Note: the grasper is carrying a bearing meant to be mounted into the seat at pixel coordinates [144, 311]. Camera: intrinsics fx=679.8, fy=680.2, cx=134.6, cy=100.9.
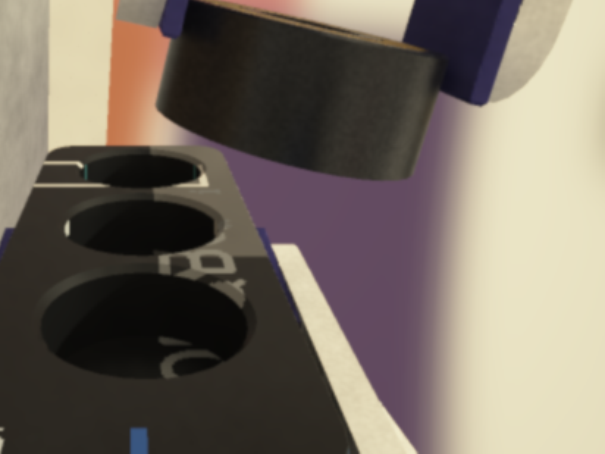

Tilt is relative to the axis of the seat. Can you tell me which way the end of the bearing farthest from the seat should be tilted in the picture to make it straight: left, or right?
Left

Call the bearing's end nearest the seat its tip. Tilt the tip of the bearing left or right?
Right

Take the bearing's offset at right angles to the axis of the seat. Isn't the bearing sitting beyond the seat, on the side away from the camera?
No

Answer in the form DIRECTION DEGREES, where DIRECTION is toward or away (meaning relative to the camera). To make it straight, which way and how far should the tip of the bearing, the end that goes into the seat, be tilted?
away 2

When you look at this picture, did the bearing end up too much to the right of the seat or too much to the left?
right
